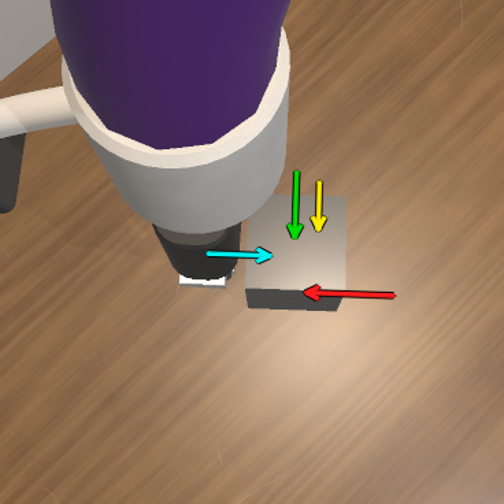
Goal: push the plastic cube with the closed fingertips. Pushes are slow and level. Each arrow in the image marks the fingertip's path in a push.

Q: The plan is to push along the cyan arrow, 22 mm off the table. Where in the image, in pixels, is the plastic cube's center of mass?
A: (294, 255)

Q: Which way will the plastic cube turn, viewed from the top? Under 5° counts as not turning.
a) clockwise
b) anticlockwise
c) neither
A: c
